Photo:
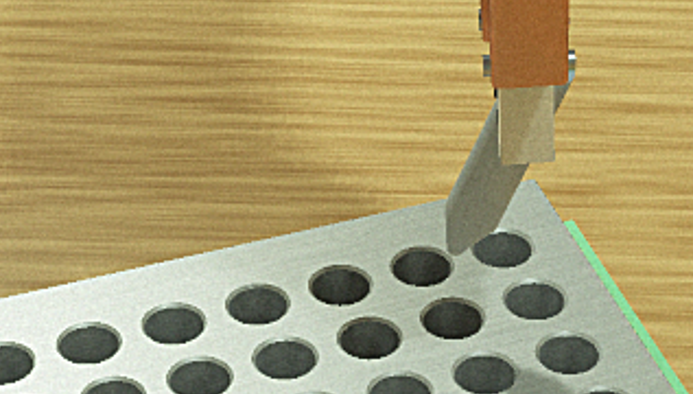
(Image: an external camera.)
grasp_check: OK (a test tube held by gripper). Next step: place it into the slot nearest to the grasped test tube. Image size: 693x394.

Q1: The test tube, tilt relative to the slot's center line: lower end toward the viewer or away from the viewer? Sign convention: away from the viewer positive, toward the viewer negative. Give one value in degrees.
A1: 3
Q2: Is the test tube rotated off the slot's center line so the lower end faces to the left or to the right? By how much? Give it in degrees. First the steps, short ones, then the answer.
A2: Lower end at [453, 250]
20 mm back along its center line: [484, 188]
If it were straight, that would be at [454, 180]
The difference has a component of 30.5 px to the right
At about 4.46 px/mm, that's 30.5 / 4.46 = 6.8 mm
Its tail end leans asin(6.8 / 20) = 20° that way, so its lower end points to the left
Answer: Left, 20°
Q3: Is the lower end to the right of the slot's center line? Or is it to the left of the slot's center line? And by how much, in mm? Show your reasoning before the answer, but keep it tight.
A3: Lower end at [453, 250], slot at [452, 318]
Gap along the axis ≈ 20.0 mm
Pushed straight in, it lands at [452, 318]
Its miss has a component of 0.7 px to the left
Scale that way ≈ 4.28 px/mm
Offset = 0.7 / 4.28 = 0.2 mm
Answer: Left, 0.2 mm
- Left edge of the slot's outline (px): [423, 317]
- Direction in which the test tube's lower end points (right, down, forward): [-0.32, 0.66, 0.68]
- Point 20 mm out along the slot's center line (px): [454, 250]
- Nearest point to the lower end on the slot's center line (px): [454, 250]
